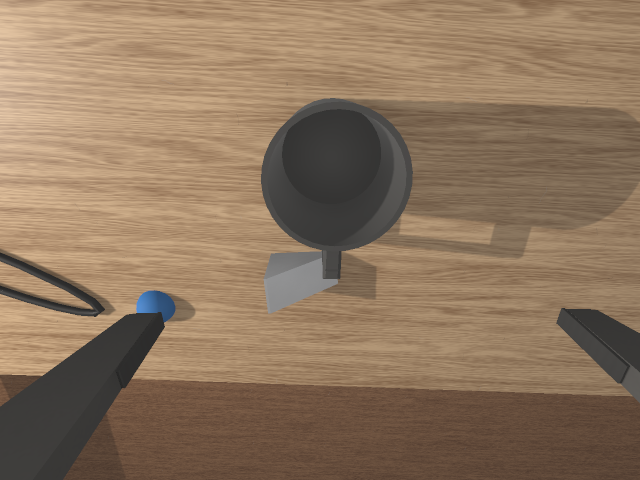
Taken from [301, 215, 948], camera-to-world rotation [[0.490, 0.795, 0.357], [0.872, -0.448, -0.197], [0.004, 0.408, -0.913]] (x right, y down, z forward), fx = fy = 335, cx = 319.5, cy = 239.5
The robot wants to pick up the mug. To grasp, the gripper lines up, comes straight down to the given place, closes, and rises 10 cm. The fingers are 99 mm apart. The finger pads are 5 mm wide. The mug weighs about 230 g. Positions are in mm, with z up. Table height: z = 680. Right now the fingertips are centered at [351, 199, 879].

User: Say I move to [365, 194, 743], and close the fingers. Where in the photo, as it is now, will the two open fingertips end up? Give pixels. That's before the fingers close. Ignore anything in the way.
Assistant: [261, 205] and [416, 204]

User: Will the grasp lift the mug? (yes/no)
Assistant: yes
